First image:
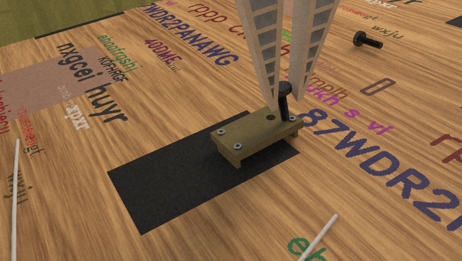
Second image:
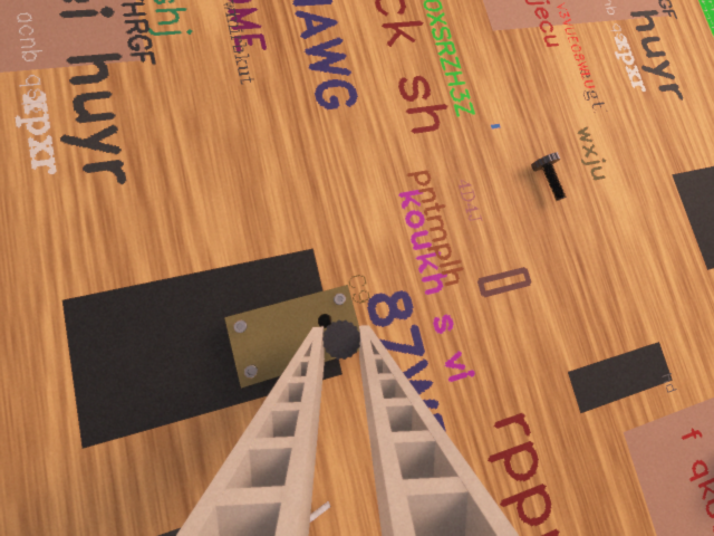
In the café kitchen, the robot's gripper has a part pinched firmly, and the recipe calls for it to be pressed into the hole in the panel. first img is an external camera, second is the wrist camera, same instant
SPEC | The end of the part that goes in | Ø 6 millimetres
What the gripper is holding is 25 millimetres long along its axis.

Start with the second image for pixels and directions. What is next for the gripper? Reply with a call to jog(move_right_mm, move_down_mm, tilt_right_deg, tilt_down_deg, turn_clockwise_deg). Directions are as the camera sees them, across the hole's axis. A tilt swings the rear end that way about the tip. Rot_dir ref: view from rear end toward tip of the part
jog(-6.9, -9.0, 5, 5, 0)
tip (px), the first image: (285, 119)
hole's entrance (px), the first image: (270, 117)
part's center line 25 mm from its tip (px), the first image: (280, 86)
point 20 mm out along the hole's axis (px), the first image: (269, 92)
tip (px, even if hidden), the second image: (340, 341)
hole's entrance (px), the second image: (325, 321)
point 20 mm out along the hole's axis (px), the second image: (328, 321)
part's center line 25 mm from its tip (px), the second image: (341, 339)
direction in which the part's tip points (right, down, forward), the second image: [-0.07, 0.25, 0.97]
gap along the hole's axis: 2.2 mm
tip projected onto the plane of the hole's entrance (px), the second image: (340, 341)
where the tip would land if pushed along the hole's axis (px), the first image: (285, 121)
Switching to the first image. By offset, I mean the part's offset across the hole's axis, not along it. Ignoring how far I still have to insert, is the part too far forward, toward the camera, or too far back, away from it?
It's too far forward.
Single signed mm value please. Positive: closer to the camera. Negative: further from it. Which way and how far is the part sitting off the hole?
5.7
